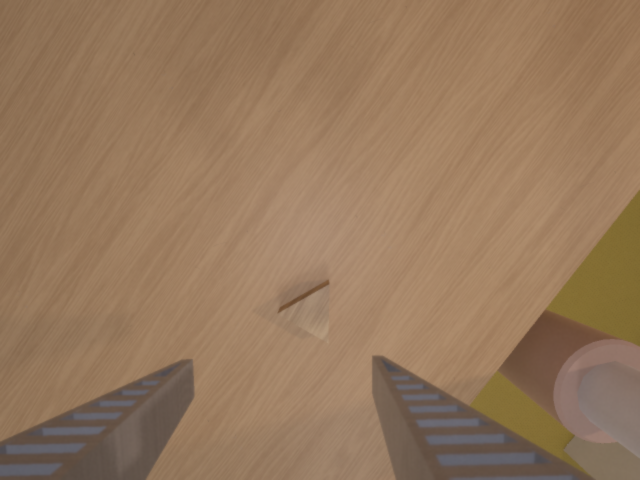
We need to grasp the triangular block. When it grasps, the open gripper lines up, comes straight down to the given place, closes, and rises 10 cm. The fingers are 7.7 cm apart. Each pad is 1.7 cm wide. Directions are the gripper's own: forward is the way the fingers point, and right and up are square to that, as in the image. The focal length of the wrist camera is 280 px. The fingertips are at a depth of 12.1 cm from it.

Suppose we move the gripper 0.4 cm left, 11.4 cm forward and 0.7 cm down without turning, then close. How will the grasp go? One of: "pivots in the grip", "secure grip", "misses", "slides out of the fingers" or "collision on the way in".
secure grip

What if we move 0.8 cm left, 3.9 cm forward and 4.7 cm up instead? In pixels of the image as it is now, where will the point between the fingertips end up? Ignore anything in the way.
(274, 257)

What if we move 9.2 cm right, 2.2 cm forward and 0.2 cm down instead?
(467, 353)

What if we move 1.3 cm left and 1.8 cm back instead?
(243, 403)

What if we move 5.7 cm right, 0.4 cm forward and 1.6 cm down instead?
(411, 402)

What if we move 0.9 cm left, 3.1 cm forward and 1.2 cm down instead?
(273, 367)

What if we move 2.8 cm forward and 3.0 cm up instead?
(288, 291)

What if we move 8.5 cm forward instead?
(296, 311)
